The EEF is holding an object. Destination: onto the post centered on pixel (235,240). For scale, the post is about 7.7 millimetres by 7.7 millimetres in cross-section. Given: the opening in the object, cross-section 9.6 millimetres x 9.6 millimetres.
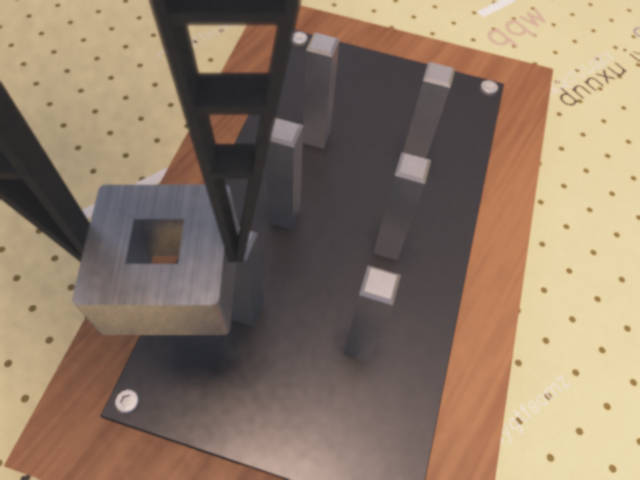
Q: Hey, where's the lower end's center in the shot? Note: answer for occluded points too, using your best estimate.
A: (172, 276)
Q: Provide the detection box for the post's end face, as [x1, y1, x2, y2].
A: [218, 225, 252, 254]
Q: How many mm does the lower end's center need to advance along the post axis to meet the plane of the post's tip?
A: 6.8 mm
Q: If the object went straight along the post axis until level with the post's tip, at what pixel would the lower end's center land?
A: (178, 290)
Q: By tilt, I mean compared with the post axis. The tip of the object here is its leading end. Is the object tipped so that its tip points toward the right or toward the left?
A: Its tip points toward the right.
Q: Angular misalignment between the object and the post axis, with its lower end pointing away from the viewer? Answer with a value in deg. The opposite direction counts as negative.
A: -1.9
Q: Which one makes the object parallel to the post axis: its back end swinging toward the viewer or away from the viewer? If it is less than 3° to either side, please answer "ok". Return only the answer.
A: ok
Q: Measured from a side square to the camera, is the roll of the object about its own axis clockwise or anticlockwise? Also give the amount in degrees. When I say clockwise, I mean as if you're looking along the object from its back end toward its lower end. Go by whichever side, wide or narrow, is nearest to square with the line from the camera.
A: Clockwise, 29.7°
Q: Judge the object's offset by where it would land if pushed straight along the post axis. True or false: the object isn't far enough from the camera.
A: True
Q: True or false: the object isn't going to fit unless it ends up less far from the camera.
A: False
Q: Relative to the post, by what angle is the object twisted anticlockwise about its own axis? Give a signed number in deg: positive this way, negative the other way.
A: 16.9
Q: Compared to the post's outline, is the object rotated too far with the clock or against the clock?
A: against
